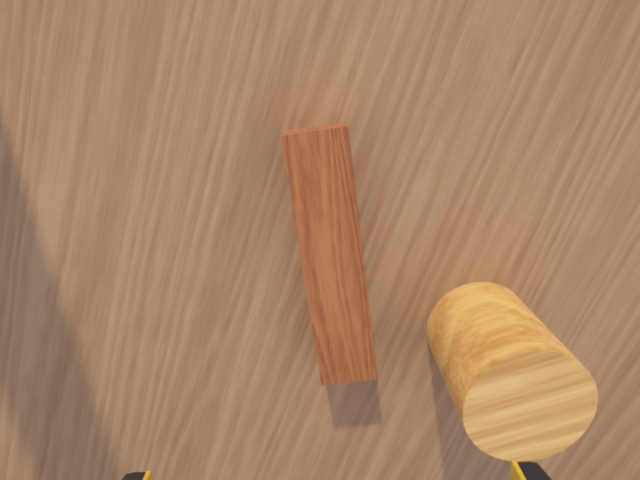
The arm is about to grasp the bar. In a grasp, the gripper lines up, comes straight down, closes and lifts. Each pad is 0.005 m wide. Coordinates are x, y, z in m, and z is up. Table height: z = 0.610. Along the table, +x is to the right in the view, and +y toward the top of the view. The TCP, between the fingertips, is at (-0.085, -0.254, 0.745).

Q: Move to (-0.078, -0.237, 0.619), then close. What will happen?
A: It's held firmly, and lifts cleanly.

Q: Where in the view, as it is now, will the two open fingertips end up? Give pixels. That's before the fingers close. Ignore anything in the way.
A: (250, 245) and (427, 239)

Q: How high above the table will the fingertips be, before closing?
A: 0.009 m
